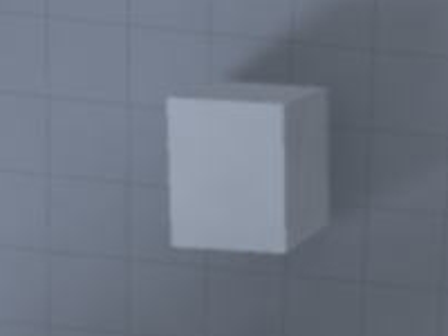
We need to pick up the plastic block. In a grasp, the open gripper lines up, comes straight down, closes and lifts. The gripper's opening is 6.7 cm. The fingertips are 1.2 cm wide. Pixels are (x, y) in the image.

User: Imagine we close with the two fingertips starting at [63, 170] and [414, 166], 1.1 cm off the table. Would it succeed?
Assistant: Yes
